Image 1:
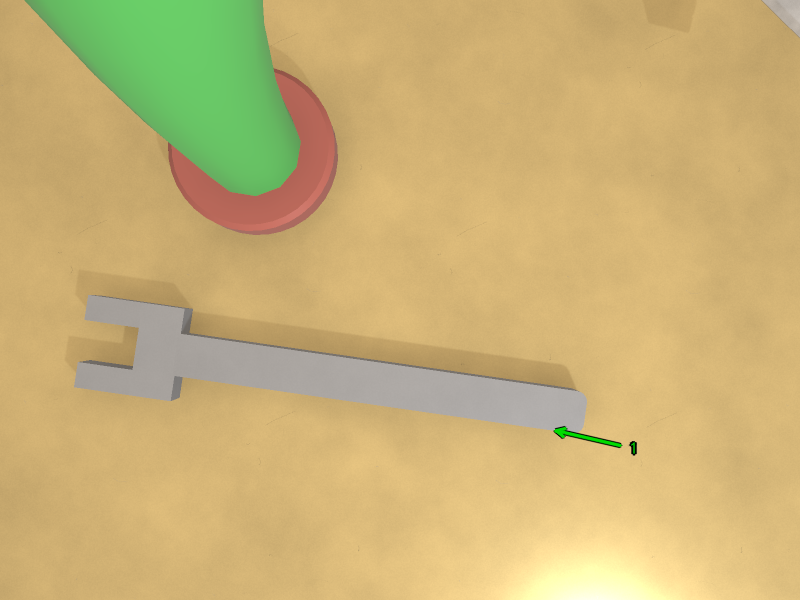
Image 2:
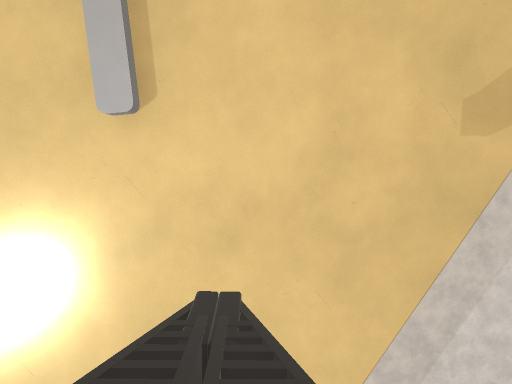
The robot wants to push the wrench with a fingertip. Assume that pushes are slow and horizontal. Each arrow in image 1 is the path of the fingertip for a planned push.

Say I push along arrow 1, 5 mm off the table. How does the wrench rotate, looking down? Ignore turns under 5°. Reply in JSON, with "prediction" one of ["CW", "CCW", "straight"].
{"prediction": "straight"}
